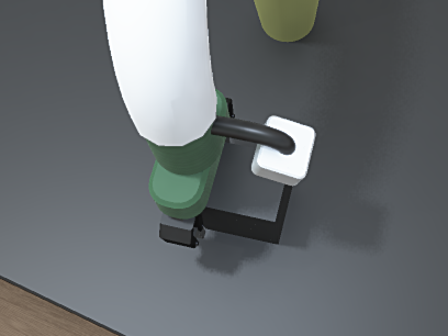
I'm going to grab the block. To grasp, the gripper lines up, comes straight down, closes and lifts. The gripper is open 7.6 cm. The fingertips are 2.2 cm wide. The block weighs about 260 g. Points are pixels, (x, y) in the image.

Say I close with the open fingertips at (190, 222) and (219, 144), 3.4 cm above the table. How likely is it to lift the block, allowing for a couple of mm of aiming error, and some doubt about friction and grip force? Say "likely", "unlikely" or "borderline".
likely
